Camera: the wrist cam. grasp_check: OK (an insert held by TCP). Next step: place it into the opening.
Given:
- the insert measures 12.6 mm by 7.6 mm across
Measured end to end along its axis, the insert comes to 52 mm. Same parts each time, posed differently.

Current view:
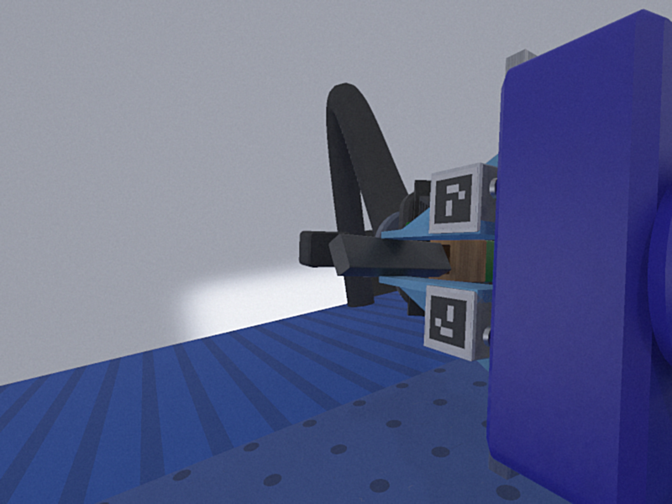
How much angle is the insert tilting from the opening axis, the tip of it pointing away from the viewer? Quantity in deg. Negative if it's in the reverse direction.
1
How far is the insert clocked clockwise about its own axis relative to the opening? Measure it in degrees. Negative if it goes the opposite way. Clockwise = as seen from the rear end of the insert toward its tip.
-29
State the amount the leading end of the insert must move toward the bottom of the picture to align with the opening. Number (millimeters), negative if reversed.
-0.4
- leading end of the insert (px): (439, 260)
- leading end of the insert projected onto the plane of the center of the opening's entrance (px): (445, 260)
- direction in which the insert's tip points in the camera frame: [0.81, 0.05, 0.58]

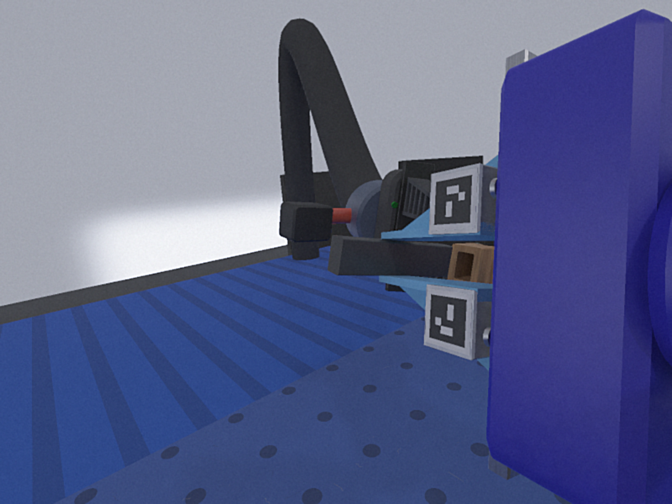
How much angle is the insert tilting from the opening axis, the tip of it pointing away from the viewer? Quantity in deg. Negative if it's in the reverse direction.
-15
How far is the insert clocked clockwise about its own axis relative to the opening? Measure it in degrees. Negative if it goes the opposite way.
2
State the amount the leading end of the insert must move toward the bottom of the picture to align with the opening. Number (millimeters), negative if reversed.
3.8
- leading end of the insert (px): (443, 259)
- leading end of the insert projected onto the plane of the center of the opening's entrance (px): (465, 257)
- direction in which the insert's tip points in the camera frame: [0.86, 0.04, 0.51]

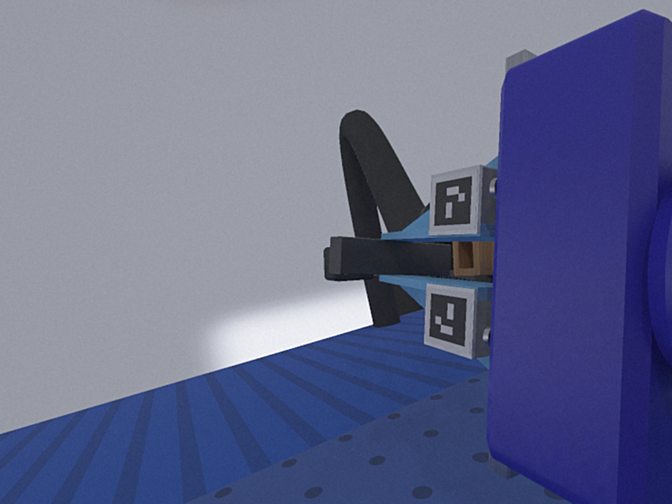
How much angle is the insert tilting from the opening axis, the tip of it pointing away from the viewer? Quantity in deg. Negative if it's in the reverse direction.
0
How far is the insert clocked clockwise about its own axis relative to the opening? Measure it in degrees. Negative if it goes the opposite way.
6
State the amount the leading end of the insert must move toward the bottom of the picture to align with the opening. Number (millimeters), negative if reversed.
-2.8
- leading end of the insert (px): (443, 260)
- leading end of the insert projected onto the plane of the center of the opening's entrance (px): (470, 260)
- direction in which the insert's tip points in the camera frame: [0.86, 0.04, 0.51]

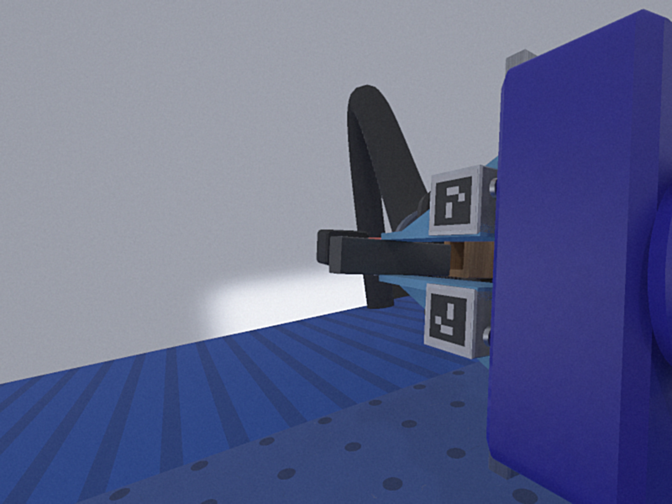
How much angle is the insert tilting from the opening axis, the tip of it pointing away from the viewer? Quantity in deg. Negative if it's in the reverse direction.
0
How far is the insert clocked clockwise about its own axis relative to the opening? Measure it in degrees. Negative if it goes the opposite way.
0
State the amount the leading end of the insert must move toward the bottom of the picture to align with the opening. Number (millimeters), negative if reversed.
-2.7
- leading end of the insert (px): (443, 260)
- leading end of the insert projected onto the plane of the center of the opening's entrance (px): (456, 260)
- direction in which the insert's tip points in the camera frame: [0.86, 0.04, 0.51]

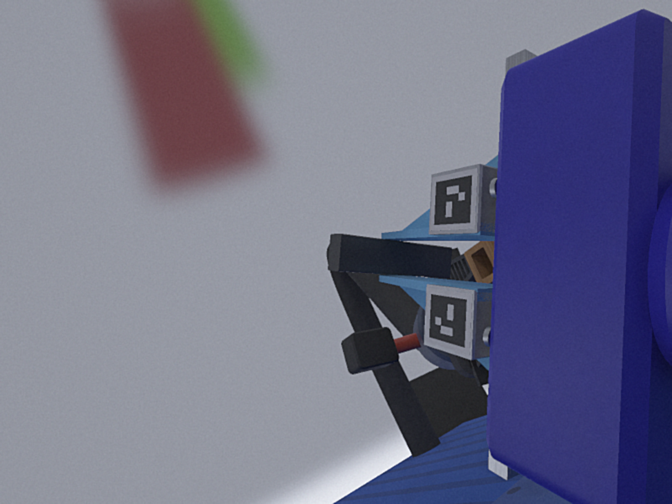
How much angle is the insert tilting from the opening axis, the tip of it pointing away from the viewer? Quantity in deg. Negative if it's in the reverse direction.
-1
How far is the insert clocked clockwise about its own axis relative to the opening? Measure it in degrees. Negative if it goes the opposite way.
32
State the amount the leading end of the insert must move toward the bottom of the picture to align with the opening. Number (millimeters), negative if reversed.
-0.5
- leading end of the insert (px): (444, 262)
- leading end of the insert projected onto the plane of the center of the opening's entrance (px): (486, 264)
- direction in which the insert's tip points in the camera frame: [0.87, 0.08, 0.49]
